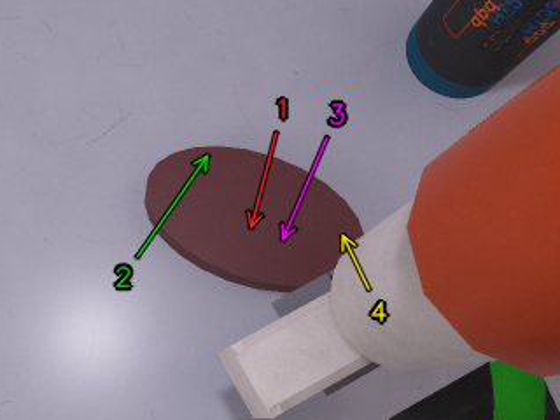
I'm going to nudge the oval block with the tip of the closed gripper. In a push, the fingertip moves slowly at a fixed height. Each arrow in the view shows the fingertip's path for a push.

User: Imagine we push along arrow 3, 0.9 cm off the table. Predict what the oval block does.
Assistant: It slides, and turns clockwise by about 35° (seen from above).
